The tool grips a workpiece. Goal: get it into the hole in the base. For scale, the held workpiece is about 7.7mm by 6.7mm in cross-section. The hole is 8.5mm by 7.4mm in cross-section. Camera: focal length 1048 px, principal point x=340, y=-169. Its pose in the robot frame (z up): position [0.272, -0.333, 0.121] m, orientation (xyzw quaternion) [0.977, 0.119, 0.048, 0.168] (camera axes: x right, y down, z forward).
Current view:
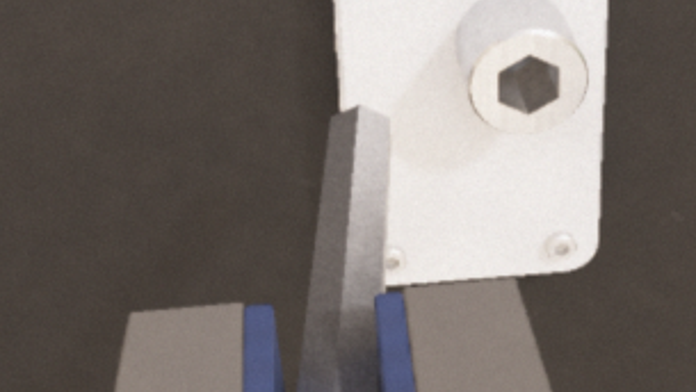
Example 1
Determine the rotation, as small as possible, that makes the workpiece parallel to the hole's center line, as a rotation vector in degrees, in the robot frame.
[-5, 6, 0]
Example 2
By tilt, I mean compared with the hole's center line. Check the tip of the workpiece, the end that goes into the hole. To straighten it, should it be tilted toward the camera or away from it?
Away from it
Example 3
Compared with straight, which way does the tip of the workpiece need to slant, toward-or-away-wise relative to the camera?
Away from the camera
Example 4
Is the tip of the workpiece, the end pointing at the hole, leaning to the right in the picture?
Yes
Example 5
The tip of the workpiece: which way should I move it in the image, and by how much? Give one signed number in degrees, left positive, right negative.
8°
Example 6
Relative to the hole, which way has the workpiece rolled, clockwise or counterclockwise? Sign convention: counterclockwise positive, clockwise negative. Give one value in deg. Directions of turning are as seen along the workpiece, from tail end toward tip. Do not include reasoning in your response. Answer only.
+1
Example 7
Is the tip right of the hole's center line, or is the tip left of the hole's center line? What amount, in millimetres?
left, 20 mm
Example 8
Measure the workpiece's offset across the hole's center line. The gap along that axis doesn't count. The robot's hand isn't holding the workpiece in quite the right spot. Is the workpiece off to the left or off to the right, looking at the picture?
It's off to the left.
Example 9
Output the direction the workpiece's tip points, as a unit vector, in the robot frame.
[0.11, 0.09, -0.99]
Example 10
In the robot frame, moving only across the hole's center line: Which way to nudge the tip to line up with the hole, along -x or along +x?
+x
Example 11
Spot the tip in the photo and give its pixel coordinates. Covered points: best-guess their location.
x=361, y=128
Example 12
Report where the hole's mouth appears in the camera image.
x=529, y=85
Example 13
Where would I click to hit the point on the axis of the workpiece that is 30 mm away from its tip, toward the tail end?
x=343, y=352
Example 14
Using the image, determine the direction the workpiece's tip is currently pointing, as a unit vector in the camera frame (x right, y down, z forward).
[0.07, -0.40, 0.91]
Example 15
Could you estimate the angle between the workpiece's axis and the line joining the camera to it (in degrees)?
40°
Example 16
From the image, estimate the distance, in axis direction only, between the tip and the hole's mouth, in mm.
4 mm
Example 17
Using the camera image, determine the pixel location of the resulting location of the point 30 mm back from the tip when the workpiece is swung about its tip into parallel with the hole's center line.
x=386, y=335
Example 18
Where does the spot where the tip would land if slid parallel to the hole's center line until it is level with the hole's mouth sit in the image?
x=359, y=109
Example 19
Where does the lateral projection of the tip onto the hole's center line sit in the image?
x=536, y=103
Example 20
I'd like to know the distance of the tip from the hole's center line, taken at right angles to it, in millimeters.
20 mm
